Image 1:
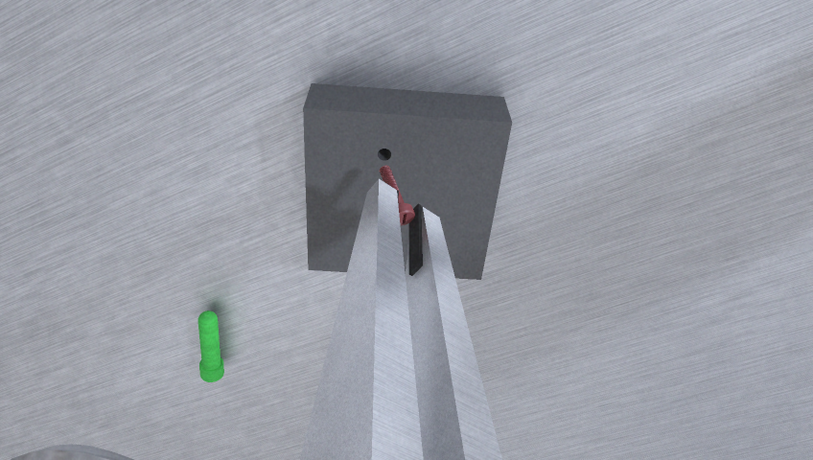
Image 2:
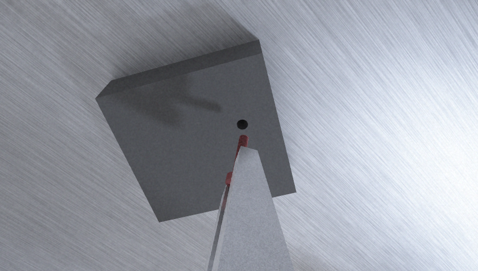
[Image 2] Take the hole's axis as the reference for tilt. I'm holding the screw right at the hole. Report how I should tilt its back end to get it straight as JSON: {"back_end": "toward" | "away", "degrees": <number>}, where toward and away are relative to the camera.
{"back_end": "toward", "degrees": 22.6}

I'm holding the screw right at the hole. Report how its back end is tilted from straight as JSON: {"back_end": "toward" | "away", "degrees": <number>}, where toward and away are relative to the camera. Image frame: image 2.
{"back_end": "away", "degrees": 22.6}

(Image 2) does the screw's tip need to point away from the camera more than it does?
yes

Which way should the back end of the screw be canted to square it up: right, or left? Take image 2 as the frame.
It should be canted right.
